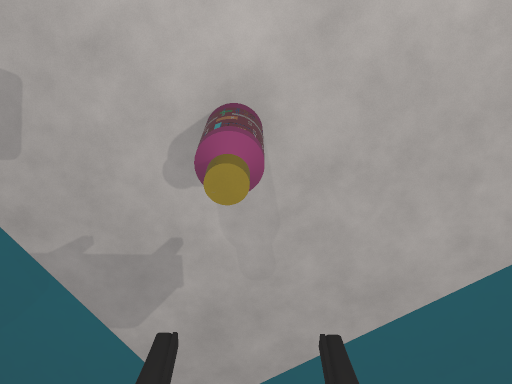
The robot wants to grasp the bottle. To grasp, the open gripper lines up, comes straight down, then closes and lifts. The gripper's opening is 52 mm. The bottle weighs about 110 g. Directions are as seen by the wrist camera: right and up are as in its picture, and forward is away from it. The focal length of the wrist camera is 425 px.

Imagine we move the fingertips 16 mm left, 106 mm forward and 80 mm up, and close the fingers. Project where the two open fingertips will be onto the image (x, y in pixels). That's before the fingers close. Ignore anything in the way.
(183, 149) and (267, 150)

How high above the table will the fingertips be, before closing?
93 mm

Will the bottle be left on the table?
Yes

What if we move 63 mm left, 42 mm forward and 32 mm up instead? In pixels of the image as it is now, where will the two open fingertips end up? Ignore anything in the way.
(60, 238) and (171, 240)

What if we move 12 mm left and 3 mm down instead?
(145, 347) and (286, 349)
